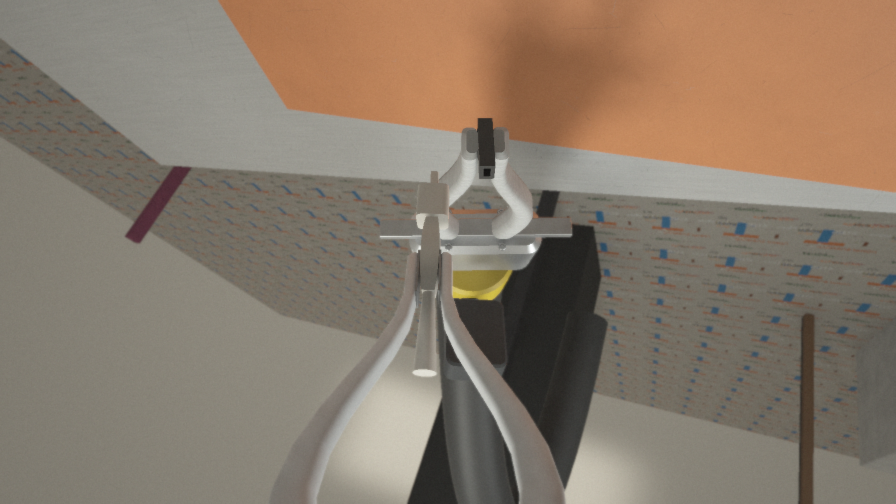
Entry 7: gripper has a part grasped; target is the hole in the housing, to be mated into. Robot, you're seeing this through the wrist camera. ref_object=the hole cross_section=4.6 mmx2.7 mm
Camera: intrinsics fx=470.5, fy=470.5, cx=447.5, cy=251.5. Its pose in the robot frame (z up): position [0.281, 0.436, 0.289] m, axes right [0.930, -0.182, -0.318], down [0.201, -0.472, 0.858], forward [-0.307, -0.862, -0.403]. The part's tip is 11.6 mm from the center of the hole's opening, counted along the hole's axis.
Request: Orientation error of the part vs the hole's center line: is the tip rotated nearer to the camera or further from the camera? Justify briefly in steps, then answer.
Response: If it were straight, the part would be seen about 52° from end-on
It's seen about 55° from end-on
Its back end leans 55 - 52 = 3° further from the camera, so its tip points nearer to the camera
=> Nearer
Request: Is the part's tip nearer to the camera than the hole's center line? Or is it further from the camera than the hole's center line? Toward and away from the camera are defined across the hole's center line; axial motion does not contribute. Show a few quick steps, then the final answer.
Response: Tip at (434, 174), hole at (487, 172)
Gap along the axis ≈ 11.6 mm
Pushed straight in, it lands at (435, 148)
Its miss has a component of 25.3 px nearer to the camera
Scale that way ≈ 1.78 px/mm
Offset = 25.3 / 1.78 = 14.2 mm
=> Nearer
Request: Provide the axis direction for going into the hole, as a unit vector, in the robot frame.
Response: [-0.32, 0.00, -0.95]
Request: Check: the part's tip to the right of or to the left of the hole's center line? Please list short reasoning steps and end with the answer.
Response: Tip at (434, 174), hole at (487, 172)
Gap along the axis ≈ 11.6 mm
Pushed straight in, it lands at (435, 148)
Its miss has a component of 51.2 px to the left
Scale that way ≈ 2.74 px/mm
Offset = 51.2 / 2.74 = 18.7 mm
=> Left
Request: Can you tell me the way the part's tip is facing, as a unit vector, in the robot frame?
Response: [-0.29, 0.04, -0.96]
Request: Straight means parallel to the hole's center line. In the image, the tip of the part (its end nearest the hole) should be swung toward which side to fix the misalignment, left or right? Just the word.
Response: left
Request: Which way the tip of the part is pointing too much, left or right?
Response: It points too much to the right.
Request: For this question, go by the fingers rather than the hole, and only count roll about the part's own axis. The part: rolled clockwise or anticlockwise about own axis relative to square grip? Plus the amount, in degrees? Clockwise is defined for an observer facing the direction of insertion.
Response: Hard to tell from this view: probably between 9° clockwise and 24° anticlockwise. A closer look or another angle would help.
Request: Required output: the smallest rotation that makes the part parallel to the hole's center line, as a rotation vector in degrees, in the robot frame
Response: [-2, 2, 1]
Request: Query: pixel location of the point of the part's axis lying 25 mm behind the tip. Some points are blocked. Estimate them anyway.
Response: (431, 239)
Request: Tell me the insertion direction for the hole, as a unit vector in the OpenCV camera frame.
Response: [0.00, -0.88, 0.48]
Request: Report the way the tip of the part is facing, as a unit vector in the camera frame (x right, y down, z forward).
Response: [0.03, -0.90, 0.44]
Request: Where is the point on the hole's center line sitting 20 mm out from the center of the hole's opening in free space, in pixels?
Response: (489, 217)
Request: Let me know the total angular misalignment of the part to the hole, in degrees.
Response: 3°
